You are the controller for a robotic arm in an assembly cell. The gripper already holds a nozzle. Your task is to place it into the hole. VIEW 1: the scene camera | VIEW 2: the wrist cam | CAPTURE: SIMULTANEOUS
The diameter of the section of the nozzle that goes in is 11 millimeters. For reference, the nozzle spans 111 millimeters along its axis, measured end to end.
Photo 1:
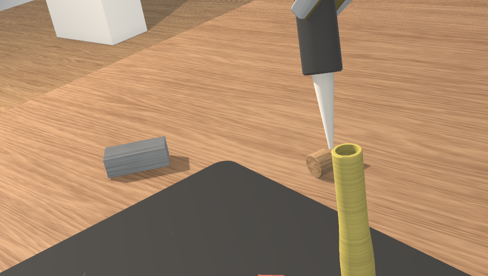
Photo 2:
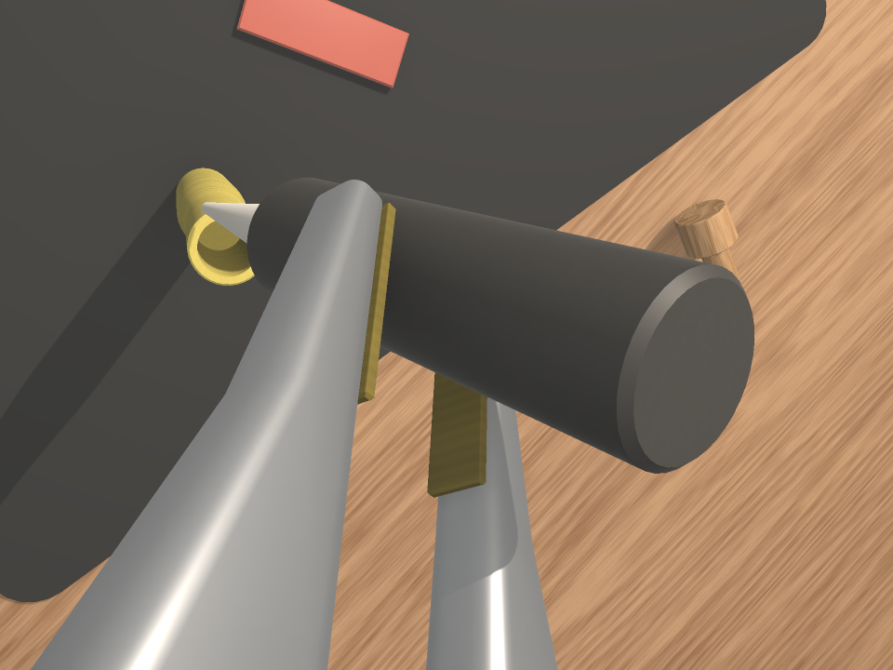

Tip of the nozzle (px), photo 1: (331, 148)
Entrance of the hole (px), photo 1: (346, 150)
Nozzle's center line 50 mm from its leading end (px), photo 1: (319, 48)
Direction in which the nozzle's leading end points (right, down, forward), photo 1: [0.13, 0.99, 0.10]
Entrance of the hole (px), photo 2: (227, 247)
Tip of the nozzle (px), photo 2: (207, 208)
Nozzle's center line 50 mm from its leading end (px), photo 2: (344, 254)
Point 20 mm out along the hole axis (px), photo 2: (234, 263)
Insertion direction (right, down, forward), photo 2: [-0.31, -0.24, 0.92]
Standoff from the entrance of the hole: 4.2 mm
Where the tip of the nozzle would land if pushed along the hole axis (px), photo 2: (206, 206)
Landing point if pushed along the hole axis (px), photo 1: (332, 156)

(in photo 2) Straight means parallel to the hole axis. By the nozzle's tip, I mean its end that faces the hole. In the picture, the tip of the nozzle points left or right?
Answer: left

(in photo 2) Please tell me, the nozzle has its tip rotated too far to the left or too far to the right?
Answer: Too far to the left.

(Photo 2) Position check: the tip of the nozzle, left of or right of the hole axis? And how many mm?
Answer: Left, 3.5 mm

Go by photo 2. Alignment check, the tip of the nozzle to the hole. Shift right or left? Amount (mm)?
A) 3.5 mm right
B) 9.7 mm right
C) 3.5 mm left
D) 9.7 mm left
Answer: A

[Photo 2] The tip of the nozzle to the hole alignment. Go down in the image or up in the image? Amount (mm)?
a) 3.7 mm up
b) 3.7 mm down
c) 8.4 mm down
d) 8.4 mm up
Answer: c

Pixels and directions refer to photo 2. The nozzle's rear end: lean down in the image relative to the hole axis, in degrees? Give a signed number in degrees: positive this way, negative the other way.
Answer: 3

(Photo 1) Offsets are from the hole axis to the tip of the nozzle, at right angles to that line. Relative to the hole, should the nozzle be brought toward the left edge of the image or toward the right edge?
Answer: It should be brought toward the right edge.

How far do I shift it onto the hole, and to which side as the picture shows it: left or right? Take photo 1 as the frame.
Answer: 7.6 mm to the right
